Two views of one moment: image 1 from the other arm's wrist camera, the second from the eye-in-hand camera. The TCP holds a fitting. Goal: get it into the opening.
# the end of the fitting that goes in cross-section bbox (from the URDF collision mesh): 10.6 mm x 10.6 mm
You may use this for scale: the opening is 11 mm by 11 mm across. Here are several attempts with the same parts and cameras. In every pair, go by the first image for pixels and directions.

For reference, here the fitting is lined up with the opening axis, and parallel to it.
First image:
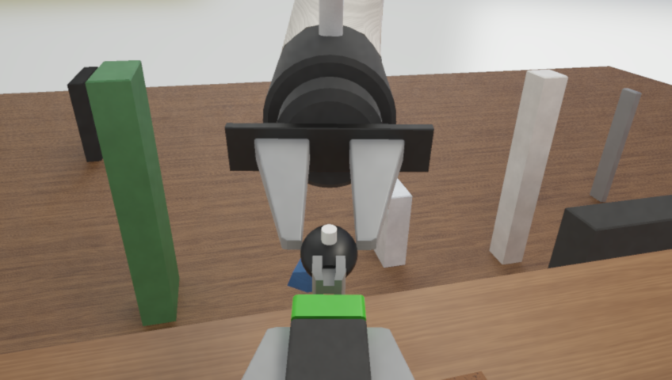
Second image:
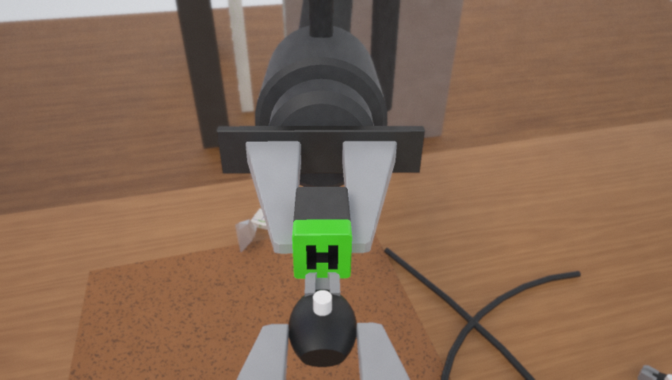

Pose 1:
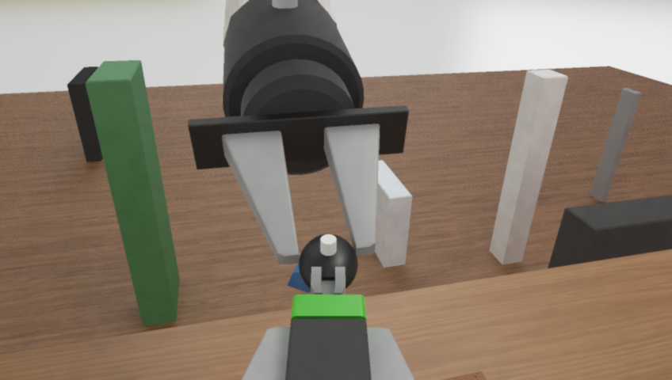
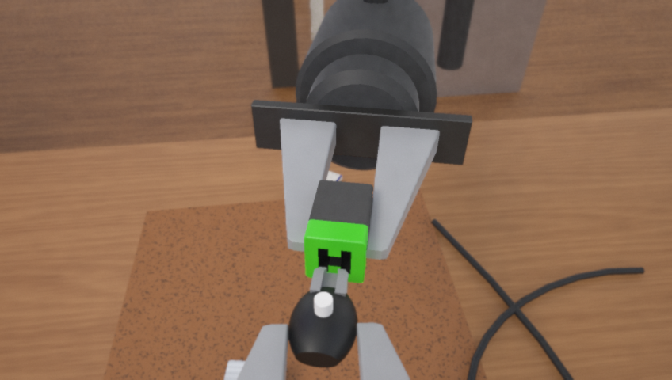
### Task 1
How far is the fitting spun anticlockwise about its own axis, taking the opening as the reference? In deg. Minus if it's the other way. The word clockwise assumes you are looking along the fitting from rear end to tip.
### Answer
0

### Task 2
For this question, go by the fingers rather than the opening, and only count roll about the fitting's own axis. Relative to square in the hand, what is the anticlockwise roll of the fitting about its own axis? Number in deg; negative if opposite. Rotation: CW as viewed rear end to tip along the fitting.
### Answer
1

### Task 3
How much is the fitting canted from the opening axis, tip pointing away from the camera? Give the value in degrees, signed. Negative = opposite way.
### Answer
0

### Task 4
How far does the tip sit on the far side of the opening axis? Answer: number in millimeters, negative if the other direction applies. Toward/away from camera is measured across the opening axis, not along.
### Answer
0.0
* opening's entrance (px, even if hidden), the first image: [328, 318]
